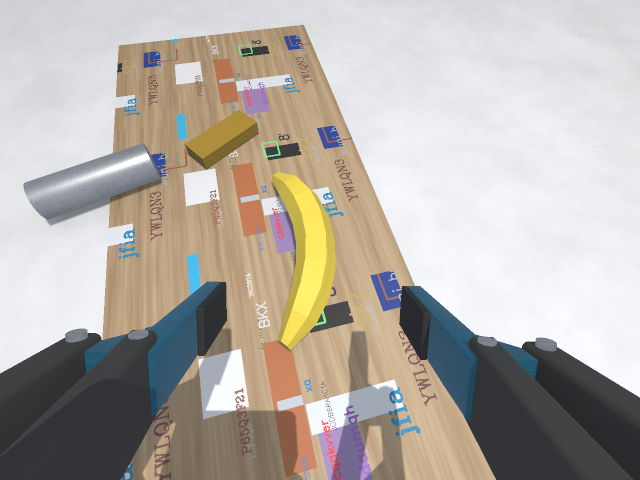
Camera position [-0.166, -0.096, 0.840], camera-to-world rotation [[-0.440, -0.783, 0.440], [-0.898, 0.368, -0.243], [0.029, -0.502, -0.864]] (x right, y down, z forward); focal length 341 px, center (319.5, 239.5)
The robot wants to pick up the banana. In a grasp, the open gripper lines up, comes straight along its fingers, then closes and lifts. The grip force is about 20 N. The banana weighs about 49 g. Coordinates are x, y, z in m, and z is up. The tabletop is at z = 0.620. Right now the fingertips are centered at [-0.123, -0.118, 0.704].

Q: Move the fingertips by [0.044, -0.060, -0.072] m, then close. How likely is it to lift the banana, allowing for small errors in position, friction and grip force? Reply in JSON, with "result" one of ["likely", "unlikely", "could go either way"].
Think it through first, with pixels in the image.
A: Open fingertips: [310, 246] and [413, 249]
Their height above the table: 0.012 m
Way in: a finger hits the banana at [305, 265].
Answer: {"result": "unlikely"}

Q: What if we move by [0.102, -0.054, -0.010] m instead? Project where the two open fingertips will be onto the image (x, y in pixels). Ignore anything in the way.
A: [262, 125] and [380, 129]

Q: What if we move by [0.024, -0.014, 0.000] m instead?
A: [238, 243] and [396, 247]
